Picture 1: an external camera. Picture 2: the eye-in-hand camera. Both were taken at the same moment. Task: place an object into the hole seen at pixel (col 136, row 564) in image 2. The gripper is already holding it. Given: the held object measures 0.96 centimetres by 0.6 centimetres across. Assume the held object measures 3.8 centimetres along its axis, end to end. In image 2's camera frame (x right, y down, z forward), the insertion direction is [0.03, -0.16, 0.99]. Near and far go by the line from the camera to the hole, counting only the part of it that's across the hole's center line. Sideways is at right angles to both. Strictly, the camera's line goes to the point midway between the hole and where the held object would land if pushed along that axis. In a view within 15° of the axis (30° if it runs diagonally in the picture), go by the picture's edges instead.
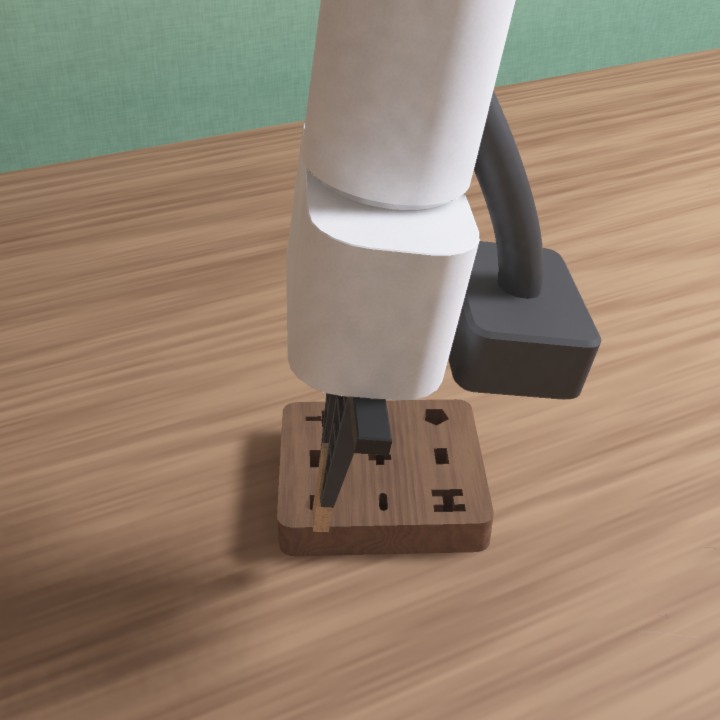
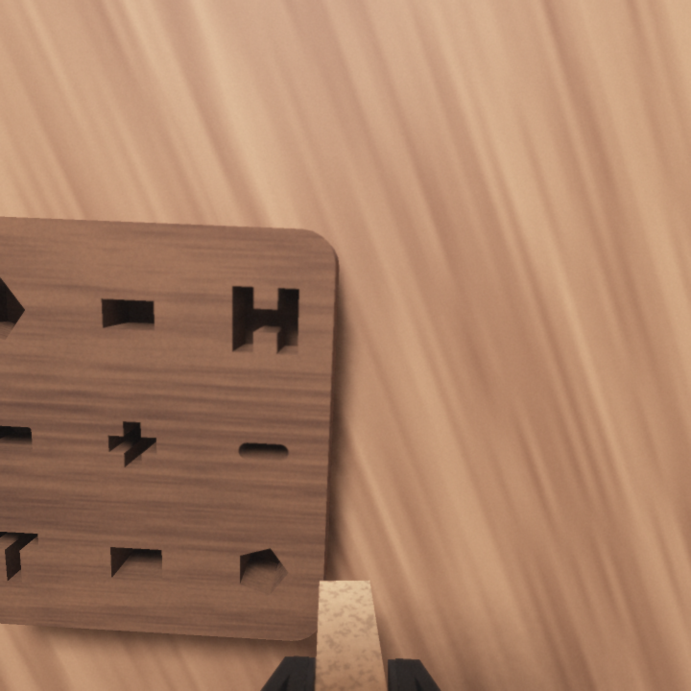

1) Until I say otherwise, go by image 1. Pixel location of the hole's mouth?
[317, 458]
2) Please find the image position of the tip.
[320, 522]
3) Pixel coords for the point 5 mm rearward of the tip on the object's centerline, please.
[321, 513]
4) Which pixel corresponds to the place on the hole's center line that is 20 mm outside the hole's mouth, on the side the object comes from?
[316, 422]
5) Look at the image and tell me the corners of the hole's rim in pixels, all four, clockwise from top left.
[309, 450], [326, 449], [326, 467], [309, 467]
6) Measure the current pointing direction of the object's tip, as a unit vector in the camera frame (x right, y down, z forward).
[-0.13, 0.77, 0.63]
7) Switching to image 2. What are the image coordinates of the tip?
[344, 595]
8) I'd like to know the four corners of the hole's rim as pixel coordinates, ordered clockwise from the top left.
[110, 546], [161, 549], [162, 581], [111, 578]
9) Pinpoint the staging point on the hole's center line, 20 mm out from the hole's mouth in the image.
[78, 640]
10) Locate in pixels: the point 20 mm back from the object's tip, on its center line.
[348, 674]
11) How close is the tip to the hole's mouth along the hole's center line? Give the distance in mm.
7.2 mm
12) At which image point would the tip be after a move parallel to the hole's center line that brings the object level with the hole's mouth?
[345, 571]
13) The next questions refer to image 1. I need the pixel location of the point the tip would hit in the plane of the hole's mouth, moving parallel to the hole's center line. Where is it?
[320, 535]
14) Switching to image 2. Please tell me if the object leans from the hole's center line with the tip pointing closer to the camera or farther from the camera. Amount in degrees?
farther, 8 deg
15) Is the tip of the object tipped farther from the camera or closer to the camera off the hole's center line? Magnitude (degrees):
farther, 8 deg
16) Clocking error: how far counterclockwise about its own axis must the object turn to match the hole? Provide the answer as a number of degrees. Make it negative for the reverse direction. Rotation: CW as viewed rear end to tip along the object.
-2
